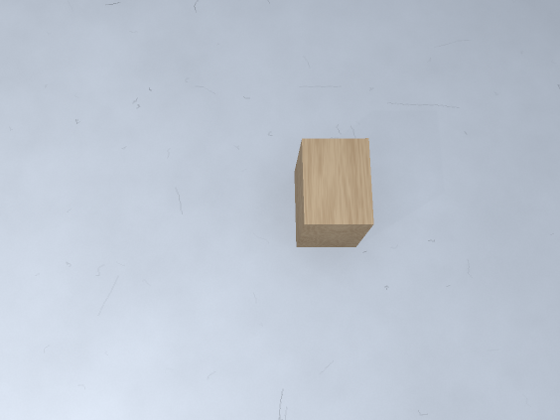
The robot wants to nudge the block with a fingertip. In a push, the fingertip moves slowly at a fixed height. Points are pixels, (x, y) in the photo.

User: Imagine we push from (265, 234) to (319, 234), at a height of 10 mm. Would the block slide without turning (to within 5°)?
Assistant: No
